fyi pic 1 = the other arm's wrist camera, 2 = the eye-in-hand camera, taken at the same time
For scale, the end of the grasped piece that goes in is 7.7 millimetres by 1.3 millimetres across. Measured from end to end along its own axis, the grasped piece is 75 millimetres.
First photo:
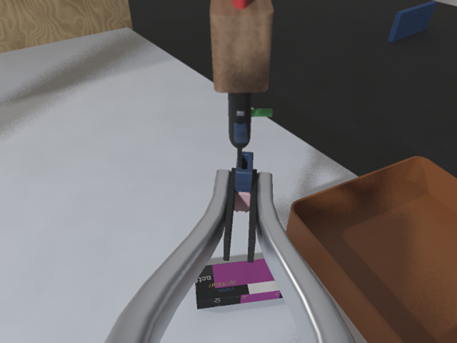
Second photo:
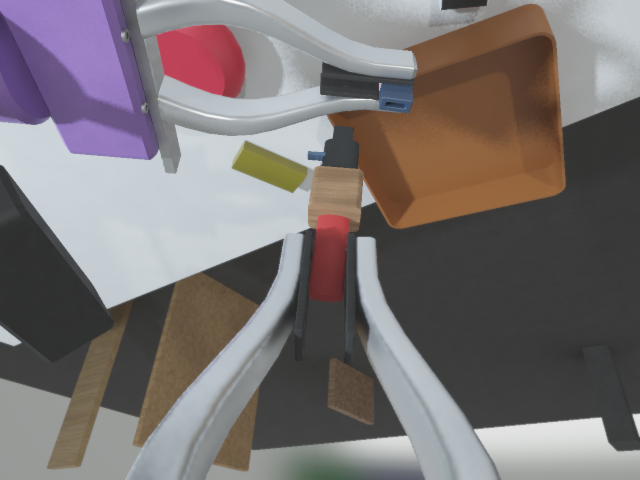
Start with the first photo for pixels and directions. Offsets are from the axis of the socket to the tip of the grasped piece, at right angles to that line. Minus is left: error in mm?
-2 mm
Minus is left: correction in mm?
2 mm
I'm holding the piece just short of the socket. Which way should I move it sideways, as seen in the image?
Right.
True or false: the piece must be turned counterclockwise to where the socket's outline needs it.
False
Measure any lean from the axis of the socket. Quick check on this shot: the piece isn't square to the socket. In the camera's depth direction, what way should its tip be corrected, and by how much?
Toward the camera, 2°
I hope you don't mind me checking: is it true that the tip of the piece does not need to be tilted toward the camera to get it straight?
No
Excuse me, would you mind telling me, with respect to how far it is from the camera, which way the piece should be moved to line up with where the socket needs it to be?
Farther from the camera
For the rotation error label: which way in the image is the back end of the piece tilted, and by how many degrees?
Left, 2°
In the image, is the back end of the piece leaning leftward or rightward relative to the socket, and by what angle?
Leftward, 2°
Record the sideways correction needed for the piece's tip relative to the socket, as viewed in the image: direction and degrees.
Left, 2°
